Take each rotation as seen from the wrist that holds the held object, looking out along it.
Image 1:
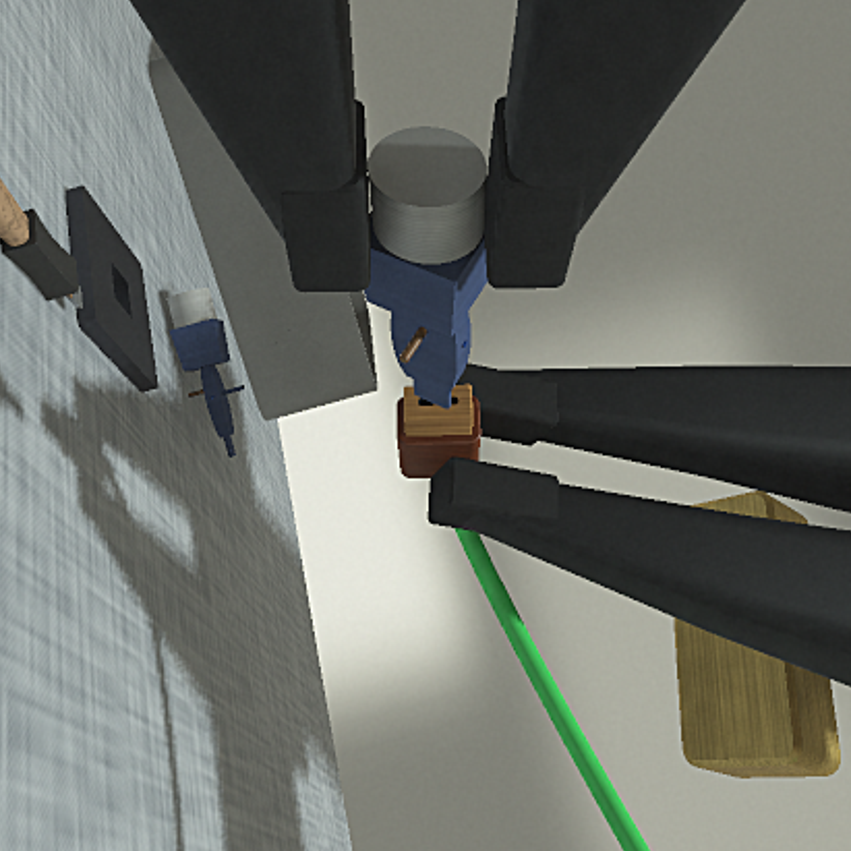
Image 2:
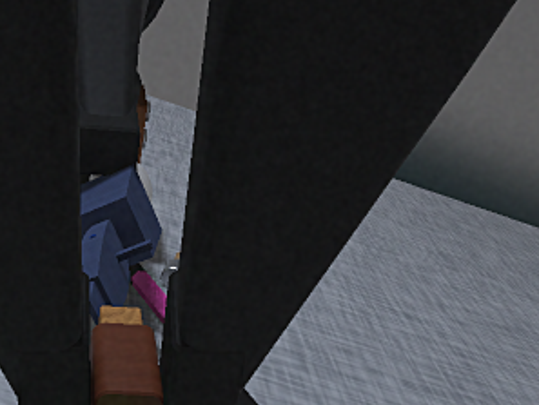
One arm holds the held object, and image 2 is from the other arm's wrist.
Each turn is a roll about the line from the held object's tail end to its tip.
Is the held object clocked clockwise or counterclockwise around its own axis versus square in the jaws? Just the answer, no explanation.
clockwise
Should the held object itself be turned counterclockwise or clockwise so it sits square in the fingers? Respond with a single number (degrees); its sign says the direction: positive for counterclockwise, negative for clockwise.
+30
